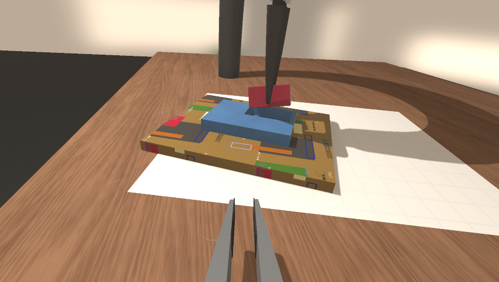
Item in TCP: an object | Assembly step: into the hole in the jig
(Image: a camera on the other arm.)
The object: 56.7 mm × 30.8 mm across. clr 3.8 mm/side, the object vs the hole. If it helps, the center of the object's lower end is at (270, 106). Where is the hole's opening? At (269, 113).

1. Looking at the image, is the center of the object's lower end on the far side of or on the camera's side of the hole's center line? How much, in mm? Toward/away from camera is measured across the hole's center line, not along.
Unclear from this view: probably between 7.0 mm to the camera's side and 9.0 mm to the far side. A closer look or another angle would help.
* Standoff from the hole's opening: 9.8 mm
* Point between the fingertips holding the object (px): (269, 99)

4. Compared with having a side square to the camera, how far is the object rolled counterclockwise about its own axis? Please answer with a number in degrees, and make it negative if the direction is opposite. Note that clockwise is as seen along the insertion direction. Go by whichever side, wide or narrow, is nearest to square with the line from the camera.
-7
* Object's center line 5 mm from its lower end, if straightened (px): (271, 103)

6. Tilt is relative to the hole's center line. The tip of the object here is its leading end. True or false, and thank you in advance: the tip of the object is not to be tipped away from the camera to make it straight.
False
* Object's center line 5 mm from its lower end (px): (270, 102)
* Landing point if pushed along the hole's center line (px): (269, 112)

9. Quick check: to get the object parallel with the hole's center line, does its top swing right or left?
Right
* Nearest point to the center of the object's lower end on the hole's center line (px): (269, 106)
